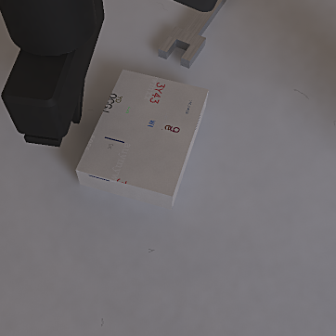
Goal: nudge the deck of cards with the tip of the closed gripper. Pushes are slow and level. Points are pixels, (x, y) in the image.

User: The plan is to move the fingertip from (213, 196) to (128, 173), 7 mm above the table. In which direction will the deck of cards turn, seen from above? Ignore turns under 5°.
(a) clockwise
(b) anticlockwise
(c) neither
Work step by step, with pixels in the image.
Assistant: In the image, it goes mostly left.
The center of mass is at (145, 135).
The push's line passes below the center of mass.
Pushing left, below the center of mass, turns it clockwise.
Answer: a
